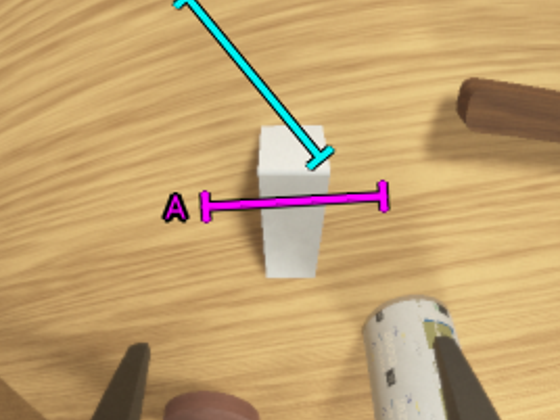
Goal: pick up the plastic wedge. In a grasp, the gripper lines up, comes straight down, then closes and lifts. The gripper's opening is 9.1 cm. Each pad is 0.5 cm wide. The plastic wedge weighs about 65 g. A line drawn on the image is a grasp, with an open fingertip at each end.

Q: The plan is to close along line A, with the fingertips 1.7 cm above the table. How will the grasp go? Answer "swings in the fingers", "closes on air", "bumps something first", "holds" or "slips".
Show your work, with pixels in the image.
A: Open fingertips: (205, 206) and (383, 196)
Way in: clear.
The fingers overlap it by 1.6 cm from their tips.
Width at the pads: 2.9 cm
Once gripped, the pads press on it head-on.
Weight: about 65 g
Center of mass: (292, 201), 0.2 cm horizontally from the middle of where it's gripped
The pads can hold that.
Answer: holds
